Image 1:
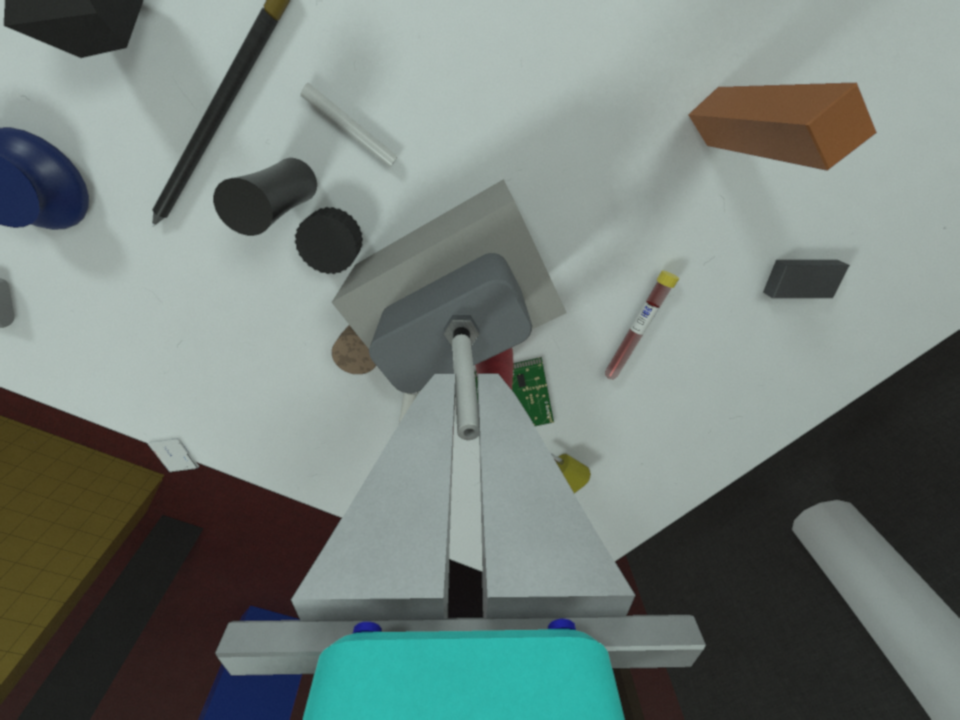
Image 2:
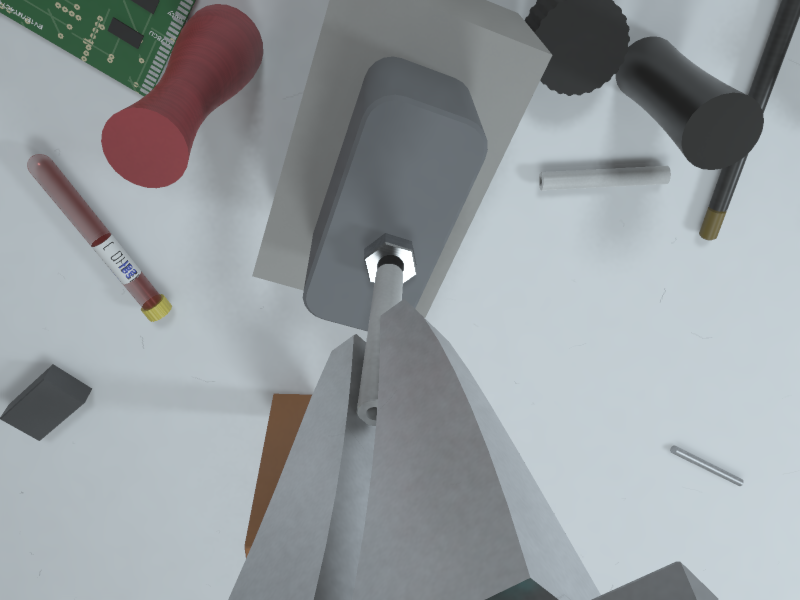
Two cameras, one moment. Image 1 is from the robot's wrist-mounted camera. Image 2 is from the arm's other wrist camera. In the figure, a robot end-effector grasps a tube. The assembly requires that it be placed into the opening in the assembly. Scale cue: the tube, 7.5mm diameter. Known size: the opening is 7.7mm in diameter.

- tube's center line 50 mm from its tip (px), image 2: (375, 408)
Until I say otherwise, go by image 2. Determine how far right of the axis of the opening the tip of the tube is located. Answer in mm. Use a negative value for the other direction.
-0.4
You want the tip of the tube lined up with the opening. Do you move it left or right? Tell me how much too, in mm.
right, 0.4 mm
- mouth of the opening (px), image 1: (461, 334)
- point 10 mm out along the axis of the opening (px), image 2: (391, 287)
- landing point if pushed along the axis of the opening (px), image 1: (461, 336)
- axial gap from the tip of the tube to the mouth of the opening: 5.2 mm
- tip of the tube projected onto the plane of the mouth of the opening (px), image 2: (389, 265)
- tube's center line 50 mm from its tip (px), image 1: (468, 429)
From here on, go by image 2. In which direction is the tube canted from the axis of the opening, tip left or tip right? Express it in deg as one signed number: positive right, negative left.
4
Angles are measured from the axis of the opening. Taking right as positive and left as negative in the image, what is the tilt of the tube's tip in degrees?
4°
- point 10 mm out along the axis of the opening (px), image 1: (461, 346)
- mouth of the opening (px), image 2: (390, 266)
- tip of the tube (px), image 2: (389, 275)
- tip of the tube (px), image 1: (461, 342)
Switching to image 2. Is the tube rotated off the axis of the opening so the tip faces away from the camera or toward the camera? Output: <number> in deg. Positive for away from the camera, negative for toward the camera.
1
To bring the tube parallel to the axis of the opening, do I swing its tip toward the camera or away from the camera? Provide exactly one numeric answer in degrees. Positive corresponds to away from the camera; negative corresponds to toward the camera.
-1
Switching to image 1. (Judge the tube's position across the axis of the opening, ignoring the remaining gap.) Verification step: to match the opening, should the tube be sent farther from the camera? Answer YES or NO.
NO
